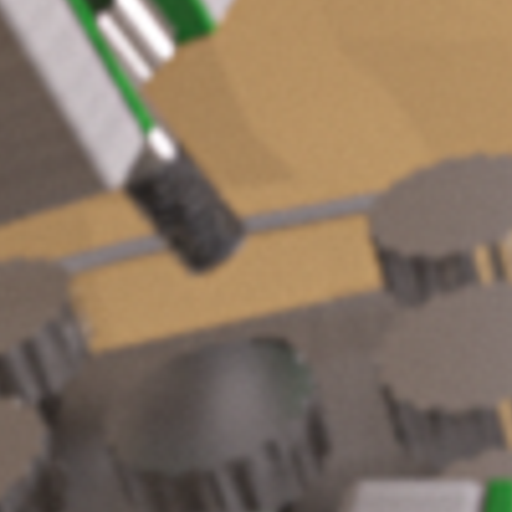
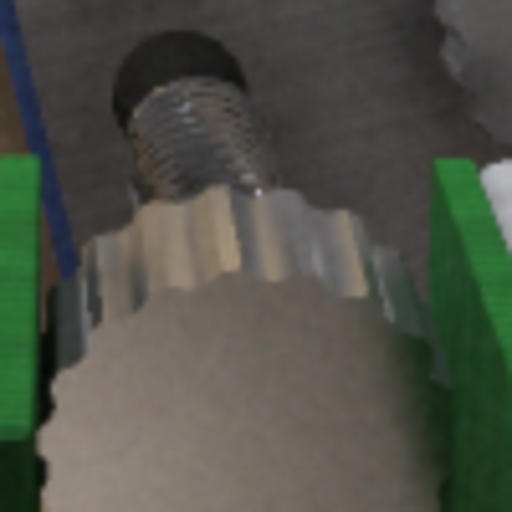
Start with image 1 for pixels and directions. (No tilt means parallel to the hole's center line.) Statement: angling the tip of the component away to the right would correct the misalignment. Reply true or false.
false
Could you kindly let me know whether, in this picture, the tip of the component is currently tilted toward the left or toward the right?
The tip is tilted toward the right.
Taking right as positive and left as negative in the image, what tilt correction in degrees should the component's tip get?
-18°
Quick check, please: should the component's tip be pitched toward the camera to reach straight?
No
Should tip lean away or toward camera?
away
